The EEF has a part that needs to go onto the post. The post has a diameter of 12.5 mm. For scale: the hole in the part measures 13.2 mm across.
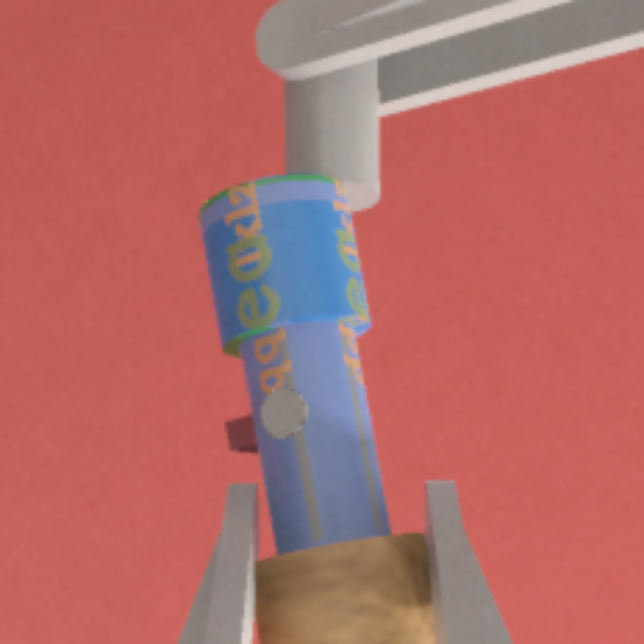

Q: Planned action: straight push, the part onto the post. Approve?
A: No. Tilt the part's tail end 10° left, pivoting on its leading end. Shift the part 7.8 mm right and 3.4 mm away from the camera. Then push it straight on.

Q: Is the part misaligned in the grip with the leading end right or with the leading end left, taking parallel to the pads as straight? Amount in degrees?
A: 10° left

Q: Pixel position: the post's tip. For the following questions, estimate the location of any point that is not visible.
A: (332, 197)

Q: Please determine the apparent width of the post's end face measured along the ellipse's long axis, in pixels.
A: 95

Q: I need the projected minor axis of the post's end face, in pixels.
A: 33

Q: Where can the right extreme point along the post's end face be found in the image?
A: (379, 197)

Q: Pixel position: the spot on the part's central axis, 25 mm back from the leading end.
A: (306, 391)

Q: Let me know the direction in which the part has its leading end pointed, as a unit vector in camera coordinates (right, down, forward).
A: [-0.18, -0.98, 0.10]

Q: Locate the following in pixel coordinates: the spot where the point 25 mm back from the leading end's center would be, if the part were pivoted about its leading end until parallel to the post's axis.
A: (273, 394)

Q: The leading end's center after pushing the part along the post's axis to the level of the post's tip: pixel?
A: (271, 189)

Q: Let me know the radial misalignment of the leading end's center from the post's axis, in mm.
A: 8.5
